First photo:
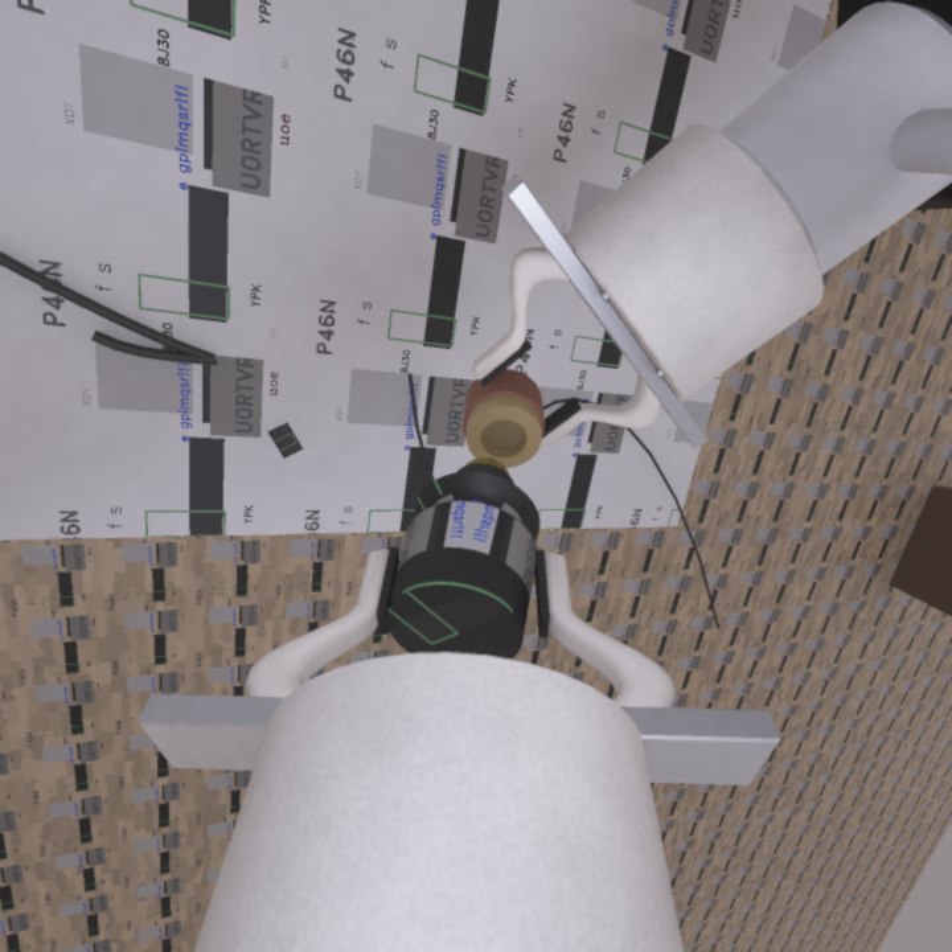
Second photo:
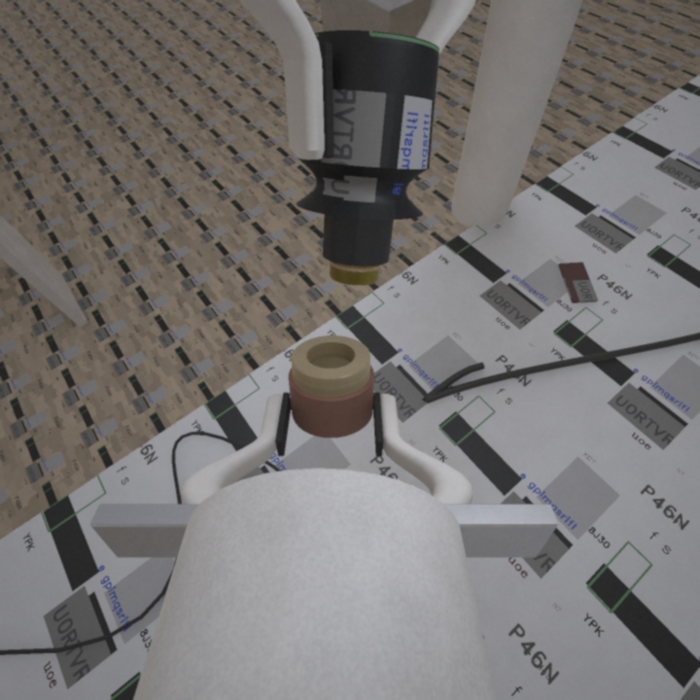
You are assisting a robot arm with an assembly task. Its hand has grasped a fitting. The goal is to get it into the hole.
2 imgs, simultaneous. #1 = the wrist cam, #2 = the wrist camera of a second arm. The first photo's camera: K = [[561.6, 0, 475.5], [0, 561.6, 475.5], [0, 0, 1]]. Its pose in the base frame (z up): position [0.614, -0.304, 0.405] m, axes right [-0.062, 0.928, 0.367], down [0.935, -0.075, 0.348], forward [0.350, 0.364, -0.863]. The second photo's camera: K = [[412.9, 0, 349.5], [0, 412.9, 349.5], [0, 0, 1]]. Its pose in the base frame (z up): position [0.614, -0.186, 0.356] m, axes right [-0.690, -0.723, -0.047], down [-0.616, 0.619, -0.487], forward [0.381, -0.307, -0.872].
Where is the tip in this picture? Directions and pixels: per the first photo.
[485, 476]

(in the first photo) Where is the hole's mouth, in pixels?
[503, 439]

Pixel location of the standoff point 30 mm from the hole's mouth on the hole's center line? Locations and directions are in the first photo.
[504, 495]

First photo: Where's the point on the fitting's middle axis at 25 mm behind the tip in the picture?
[474, 533]

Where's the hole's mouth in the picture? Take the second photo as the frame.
[330, 354]

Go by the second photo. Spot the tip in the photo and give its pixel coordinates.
[354, 277]

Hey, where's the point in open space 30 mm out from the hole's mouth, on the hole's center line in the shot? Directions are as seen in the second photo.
[328, 268]

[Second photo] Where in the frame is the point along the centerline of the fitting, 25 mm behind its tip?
[361, 188]

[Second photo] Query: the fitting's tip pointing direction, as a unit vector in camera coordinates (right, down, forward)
[-0.07, 0.88, 0.46]

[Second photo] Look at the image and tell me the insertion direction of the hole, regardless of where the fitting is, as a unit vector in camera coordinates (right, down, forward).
[0.00, 0.85, 0.53]

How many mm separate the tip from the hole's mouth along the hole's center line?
27 mm

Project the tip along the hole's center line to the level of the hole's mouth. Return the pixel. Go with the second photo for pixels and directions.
[353, 352]

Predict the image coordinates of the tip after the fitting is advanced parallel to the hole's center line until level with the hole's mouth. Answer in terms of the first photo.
[487, 426]

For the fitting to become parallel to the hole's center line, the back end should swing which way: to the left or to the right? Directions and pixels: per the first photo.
Right

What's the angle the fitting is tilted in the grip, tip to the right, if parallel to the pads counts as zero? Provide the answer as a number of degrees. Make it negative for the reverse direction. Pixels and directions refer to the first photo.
6

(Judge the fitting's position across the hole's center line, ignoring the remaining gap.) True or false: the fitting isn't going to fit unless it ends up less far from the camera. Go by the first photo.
False

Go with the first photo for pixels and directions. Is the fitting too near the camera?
Yes

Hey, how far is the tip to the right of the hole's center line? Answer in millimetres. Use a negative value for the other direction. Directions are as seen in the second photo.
8
